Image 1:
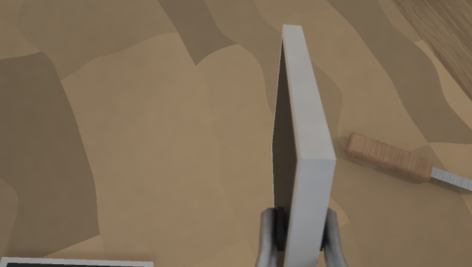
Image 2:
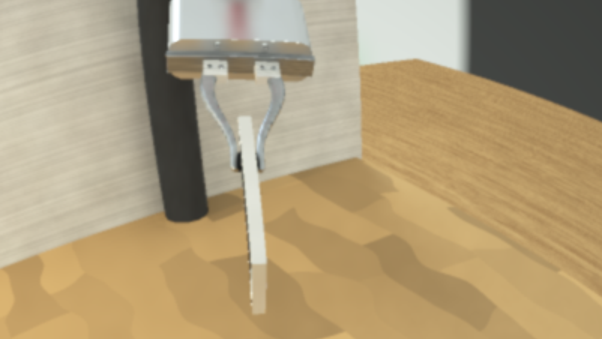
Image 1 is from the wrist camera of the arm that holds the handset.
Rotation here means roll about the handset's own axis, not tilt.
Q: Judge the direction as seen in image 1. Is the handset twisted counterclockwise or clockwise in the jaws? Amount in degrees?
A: 5° clockwise
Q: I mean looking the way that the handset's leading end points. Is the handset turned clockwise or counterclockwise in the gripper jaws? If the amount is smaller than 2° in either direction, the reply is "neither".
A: clockwise
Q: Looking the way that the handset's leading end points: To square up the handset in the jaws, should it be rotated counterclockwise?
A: yes
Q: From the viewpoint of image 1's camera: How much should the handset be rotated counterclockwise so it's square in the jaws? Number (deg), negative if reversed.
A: +5
